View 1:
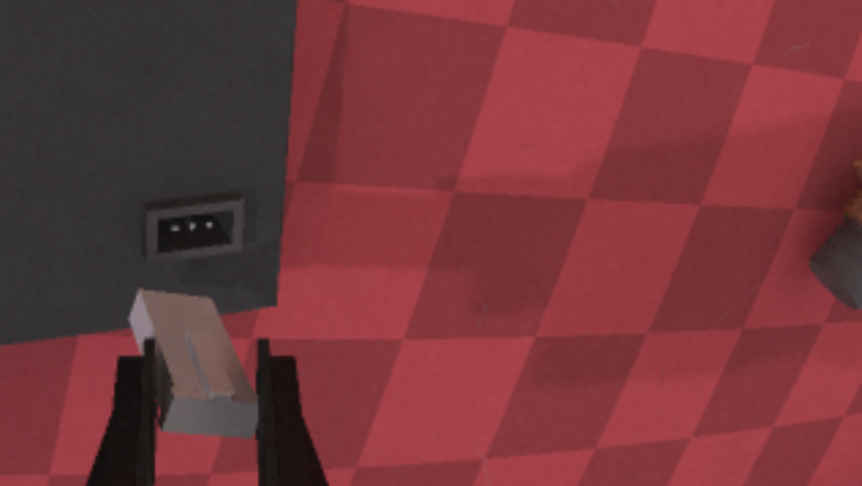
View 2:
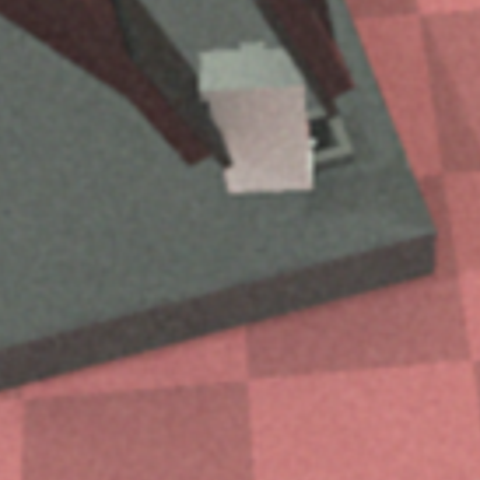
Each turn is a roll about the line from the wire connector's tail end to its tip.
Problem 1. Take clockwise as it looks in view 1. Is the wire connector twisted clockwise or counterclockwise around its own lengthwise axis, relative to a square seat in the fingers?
clockwise
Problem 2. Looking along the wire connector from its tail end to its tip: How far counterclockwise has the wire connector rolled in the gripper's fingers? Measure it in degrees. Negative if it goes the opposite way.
-17.8
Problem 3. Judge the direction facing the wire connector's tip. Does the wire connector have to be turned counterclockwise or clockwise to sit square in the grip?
clockwise
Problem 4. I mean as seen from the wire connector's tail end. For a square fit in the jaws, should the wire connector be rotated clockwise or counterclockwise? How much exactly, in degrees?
counterclockwise, 17.8°
